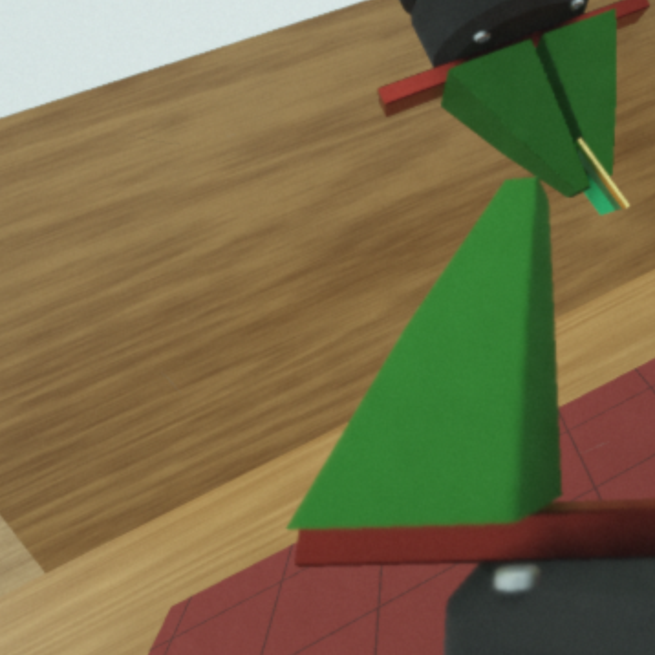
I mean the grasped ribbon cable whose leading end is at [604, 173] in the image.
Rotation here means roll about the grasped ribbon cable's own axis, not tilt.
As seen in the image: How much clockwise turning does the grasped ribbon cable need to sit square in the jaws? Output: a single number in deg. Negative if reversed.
11

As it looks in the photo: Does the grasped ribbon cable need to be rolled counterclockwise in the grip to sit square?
No

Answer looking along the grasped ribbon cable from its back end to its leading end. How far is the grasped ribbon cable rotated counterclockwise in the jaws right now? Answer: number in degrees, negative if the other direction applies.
-11

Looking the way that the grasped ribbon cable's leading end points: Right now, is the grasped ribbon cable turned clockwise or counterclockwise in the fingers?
Clockwise
